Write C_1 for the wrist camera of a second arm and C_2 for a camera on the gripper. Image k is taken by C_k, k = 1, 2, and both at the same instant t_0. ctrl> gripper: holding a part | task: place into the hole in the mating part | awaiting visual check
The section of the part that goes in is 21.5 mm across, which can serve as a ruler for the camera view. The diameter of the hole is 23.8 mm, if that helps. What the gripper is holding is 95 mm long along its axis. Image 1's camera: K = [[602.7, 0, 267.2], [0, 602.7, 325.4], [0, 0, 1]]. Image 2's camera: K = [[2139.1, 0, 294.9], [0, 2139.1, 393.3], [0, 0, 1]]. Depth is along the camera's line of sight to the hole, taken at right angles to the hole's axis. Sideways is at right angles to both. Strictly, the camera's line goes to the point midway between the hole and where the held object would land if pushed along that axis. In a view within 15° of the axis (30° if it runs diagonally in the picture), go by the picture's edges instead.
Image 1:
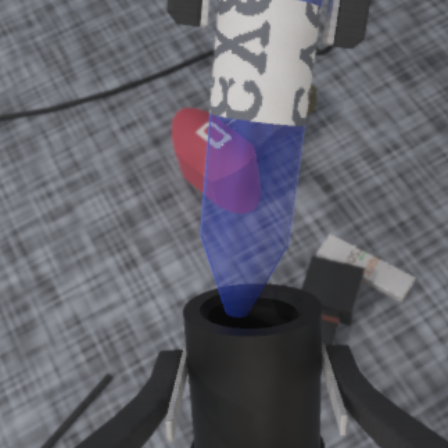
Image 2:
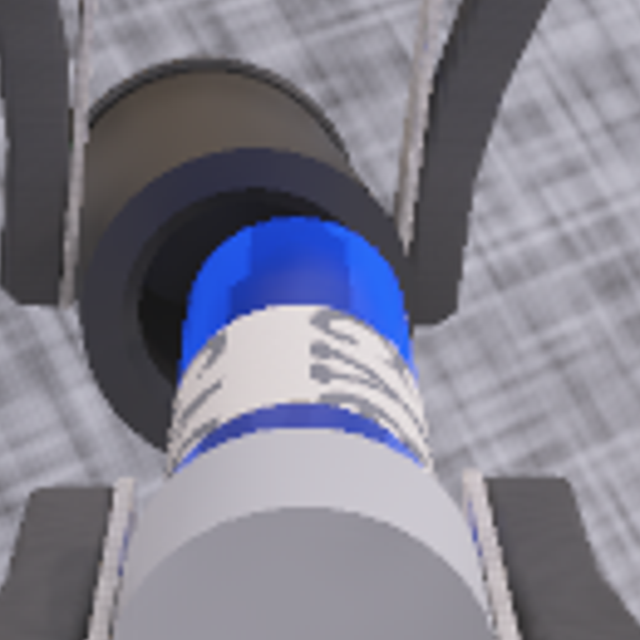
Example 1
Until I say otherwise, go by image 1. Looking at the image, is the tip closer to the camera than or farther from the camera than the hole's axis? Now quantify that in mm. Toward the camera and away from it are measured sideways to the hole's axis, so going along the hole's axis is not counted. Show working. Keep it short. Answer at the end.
Image 1: tip at (236, 313), hole at (252, 307)
Image 2: tip at (294, 265), hole at (250, 313)
Let g be the gap along the axis, d the offset away from image 1's camera, and s the offset to the right in image 1
s ≈ -4.2 mm
In image 1 it looks -1.5 mm out along the axis: 0.93 g + 0.38 d + 0.01 s = -1.5
In image 2 it looks -2.8 mm out along the axis: 0.32 g + 0.84 d - 0.44 s = -2.8
Solving: g = 0.8 mm, d = -5.8 mm
So: 5.8 mm closer
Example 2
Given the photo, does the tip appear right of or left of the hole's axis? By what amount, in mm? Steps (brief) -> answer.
Tip at (236, 313), hole at (252, 307)
Gap along the axis ≈ 0.8 mm
Pushed straight in, it lands at (236, 316)
Its miss has a component of 16.4 px left
Scale that way ≈ 3.88 px/mm
Offset = 16.4 / 3.88 = 4.2 mm
So: 4.2 mm left
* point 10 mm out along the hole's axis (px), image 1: (251, 270)
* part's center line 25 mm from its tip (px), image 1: (247, 215)
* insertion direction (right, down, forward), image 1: [0.02, 0.91, 0.40]
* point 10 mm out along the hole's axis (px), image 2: (263, 342)
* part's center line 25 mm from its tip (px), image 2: (296, 341)
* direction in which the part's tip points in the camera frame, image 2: [-0.01, -0.35, 0.94]
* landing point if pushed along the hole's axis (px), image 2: (293, 263)
